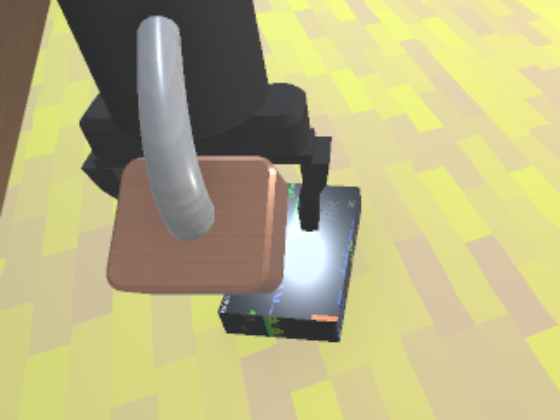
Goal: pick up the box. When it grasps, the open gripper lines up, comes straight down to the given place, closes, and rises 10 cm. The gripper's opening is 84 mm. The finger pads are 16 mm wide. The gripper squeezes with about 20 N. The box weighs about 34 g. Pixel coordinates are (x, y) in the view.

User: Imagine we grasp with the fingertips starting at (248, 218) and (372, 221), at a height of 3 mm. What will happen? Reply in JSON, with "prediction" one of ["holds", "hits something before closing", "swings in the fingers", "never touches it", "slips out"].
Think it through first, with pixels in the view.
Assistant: Way in: clear.
The fingers overlap it by 19 mm from their tips.
Width at the pads: 64 mm
Once gripped, the pads press on it head-on.
Weight: about 34 g
Center of mass: (299, 253), 35 mm horizontally from the middle of where it's gripped
The pads can hold that.
Answer: {"prediction": "holds"}
